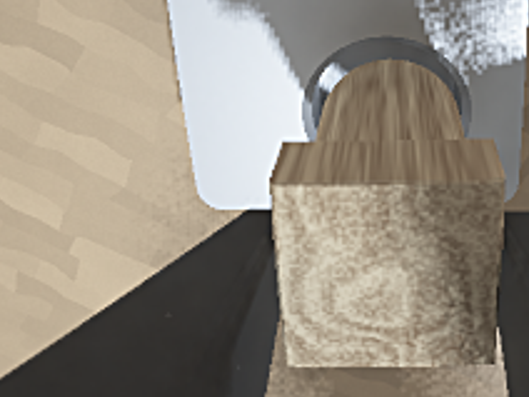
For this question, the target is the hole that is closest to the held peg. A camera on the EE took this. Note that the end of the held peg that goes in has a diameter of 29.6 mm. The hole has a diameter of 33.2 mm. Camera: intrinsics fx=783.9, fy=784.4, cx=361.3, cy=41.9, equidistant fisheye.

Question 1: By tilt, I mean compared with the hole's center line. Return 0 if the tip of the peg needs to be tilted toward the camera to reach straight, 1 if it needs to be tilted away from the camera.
0
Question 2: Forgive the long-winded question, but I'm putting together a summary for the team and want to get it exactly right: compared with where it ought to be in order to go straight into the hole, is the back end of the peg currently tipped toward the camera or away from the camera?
Toward
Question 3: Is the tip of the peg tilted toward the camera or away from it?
away
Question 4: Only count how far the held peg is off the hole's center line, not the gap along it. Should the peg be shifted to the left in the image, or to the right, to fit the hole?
It should be shifted to the left.
